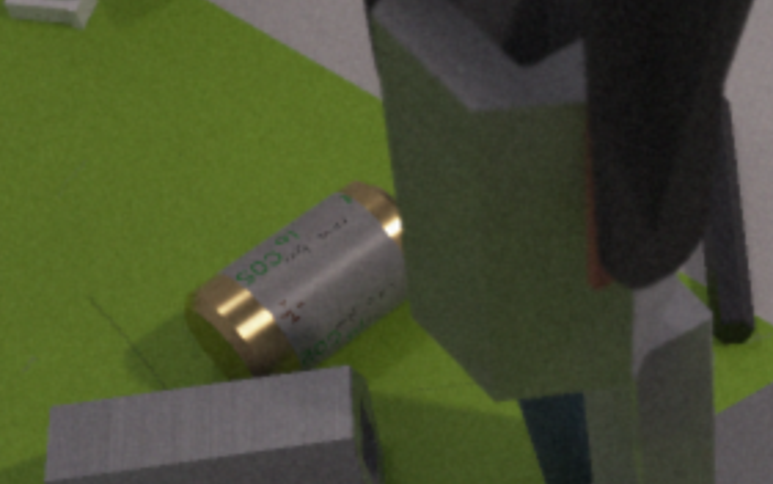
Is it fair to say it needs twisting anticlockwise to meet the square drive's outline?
No

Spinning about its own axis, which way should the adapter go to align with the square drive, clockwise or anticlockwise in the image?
It should go clockwise.

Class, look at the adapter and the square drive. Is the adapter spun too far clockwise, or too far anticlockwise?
anticlockwise

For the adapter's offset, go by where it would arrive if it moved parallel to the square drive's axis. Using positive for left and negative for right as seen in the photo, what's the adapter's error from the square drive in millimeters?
+11.3 mm

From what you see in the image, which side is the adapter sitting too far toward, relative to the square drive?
The left

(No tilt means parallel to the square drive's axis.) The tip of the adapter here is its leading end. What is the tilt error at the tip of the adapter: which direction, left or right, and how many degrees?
Left, 3°

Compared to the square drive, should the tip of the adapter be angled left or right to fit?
Right.

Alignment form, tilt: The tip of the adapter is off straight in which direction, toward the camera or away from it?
The tip is off straight by 6° away from the camera.

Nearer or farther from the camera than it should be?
nearer

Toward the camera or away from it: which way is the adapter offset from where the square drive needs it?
Toward

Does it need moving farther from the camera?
Yes.
